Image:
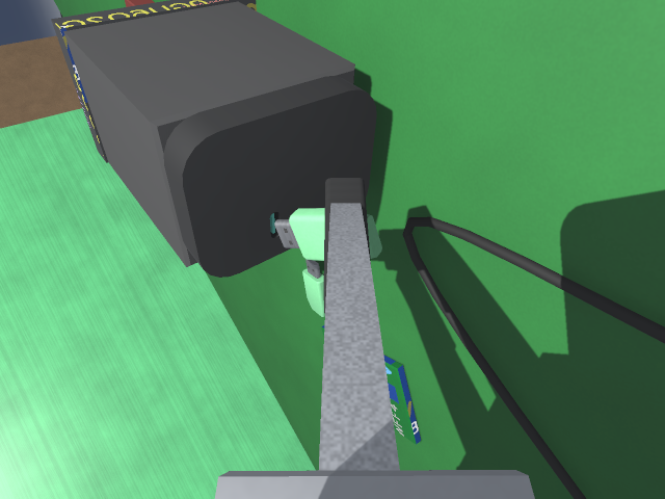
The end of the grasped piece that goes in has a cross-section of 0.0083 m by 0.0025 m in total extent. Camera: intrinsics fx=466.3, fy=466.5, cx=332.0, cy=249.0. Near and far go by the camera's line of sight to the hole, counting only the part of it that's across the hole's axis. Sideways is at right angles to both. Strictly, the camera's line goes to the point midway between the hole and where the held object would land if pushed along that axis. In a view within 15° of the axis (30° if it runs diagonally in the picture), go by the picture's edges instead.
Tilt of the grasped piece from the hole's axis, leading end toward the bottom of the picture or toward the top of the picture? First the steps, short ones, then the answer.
Leading end at (281, 233)
20 mm back along its center line: (344, 235)
If it were straight, that would be at (327, 279)
The difference has a component of 42.5 px toward the top of the picture
At about 4.24 px/mm, that's 42.5 / 4.24 = 10.0 mm
Its rear end leans asin(10.0 / 20) = 30° that way, so its leading end points toward the bottom of the picture
Answer: down

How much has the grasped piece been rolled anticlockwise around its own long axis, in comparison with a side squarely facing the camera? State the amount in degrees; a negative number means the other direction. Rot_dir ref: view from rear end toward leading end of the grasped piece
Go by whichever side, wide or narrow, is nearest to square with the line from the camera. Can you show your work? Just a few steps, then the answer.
Across its leading end, its midline runs from (275, 220) to (287, 246)
Square to the camera, that would run from (281, 218) to (281, 249)
So it's rolled about 34° anticlockwise
Answer: 34
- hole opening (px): (275, 225)
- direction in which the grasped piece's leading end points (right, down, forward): [-0.80, -0.04, 0.60]
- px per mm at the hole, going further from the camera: 2.5
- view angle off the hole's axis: 49 deg
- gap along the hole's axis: 3.0 mm
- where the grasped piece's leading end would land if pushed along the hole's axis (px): (275, 227)
